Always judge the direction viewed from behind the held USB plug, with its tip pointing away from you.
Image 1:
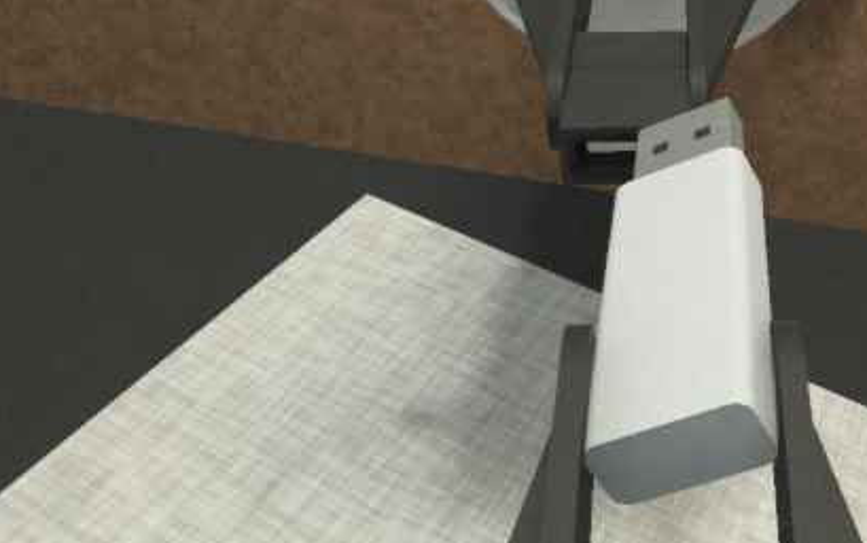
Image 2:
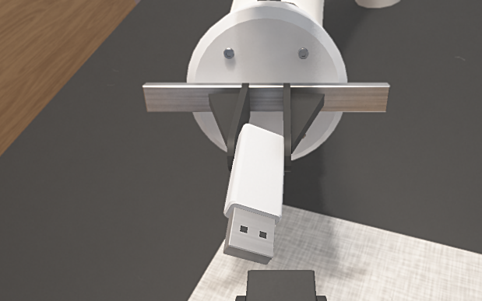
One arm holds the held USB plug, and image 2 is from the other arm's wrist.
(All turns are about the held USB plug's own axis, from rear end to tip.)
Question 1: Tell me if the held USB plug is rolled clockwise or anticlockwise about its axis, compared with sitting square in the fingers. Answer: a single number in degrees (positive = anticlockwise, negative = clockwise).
25
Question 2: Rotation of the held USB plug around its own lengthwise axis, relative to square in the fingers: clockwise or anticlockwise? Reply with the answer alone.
Anticlockwise
